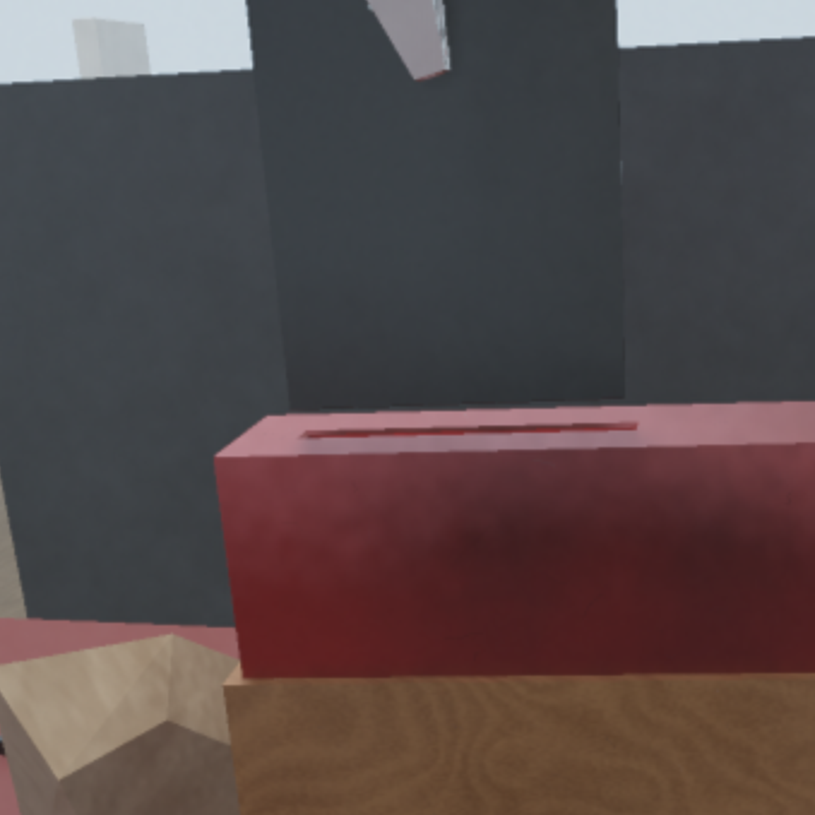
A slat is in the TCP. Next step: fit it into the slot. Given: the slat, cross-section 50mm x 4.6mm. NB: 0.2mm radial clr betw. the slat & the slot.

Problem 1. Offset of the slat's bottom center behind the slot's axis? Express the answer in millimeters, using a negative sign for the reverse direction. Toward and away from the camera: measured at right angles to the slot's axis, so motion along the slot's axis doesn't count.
-2.5
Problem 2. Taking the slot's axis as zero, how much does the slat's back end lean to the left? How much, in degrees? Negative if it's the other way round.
0
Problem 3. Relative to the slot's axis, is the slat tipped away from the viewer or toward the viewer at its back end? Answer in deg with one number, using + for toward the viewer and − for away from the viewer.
-1
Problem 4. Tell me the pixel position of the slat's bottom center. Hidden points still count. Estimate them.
x=457, y=402
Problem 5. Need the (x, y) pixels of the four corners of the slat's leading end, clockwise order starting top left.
x=290, y=410, x=297, y=405, x=625, y=394, x=625, y=399
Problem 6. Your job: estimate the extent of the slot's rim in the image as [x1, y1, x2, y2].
[301, 422, 633, 437]
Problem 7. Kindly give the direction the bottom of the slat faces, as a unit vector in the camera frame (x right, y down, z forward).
[0.05, 0.93, 0.37]
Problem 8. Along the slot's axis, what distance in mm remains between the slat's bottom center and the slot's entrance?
4.7 mm
